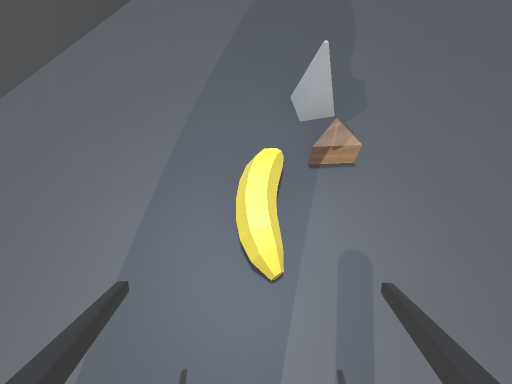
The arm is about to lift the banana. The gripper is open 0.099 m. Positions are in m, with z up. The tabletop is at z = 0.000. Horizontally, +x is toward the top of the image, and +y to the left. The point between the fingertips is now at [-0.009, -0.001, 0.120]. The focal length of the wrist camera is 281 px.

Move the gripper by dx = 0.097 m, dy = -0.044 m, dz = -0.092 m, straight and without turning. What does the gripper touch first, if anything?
The banana

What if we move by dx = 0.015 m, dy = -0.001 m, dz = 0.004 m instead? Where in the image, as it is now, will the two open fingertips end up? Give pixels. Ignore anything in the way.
[135, 244] and [378, 245]

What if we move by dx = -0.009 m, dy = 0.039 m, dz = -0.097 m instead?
[123, 332] and [270, 333]
